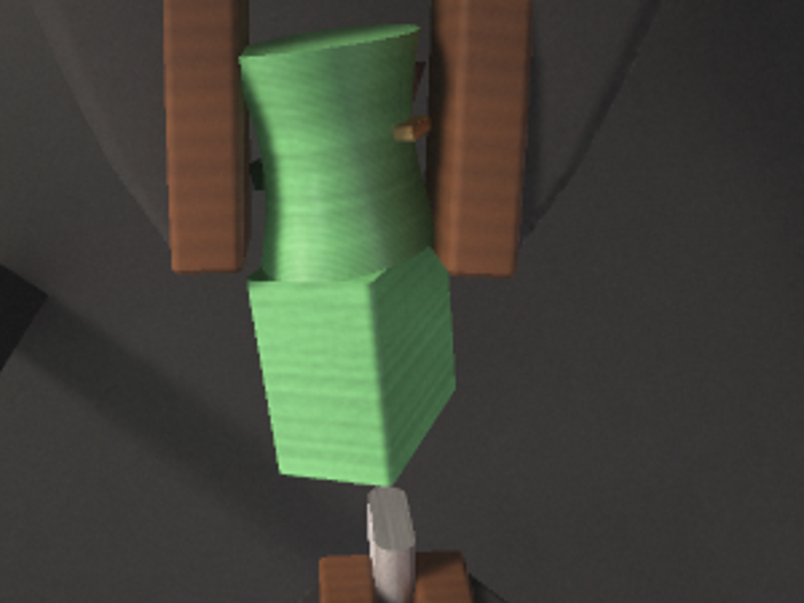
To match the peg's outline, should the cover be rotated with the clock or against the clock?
against
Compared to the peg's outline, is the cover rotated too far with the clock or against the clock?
with
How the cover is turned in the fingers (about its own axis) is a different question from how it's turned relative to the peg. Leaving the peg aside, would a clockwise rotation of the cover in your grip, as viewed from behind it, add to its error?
Yes
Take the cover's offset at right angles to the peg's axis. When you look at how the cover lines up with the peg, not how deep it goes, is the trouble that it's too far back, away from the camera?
No
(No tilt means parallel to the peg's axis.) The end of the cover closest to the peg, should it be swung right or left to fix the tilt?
It should be swung left.
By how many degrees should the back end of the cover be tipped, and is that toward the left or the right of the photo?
4°, toward the right.
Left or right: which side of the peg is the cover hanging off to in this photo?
left
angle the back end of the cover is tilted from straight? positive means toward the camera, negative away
+3°
